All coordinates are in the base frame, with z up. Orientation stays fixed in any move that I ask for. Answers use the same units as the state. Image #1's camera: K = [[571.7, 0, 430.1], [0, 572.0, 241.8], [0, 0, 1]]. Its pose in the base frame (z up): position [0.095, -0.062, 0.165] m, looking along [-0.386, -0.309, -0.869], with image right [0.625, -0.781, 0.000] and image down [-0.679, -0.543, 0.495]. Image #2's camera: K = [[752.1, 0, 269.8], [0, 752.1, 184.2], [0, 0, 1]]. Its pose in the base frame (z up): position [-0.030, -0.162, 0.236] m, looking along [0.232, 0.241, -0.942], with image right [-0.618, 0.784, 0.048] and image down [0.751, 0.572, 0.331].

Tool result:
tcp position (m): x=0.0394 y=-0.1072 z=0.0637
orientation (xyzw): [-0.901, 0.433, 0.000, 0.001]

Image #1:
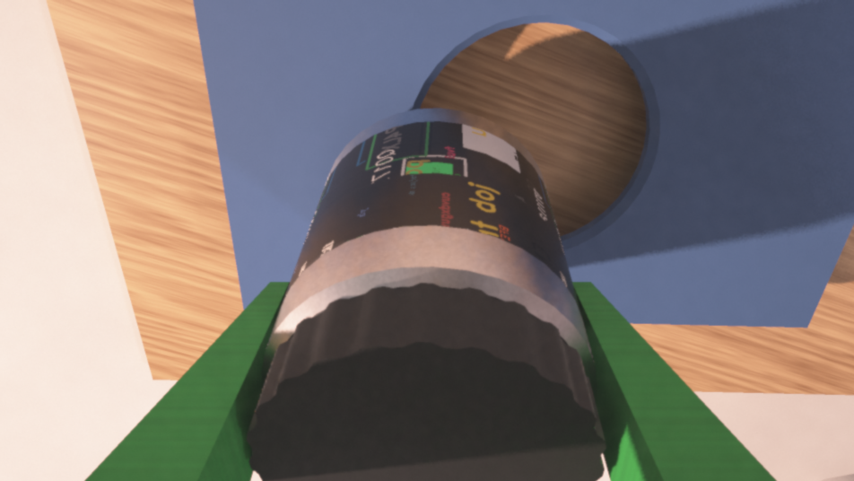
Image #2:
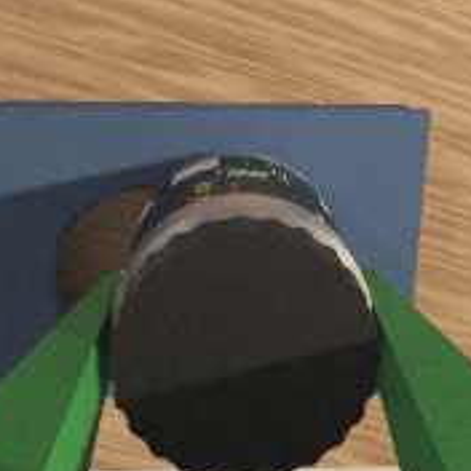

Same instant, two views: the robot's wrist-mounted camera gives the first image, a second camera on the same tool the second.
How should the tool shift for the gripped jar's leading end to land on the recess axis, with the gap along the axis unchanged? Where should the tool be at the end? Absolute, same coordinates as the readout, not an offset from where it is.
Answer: x=0.0667 y=-0.1175 z=0.0637
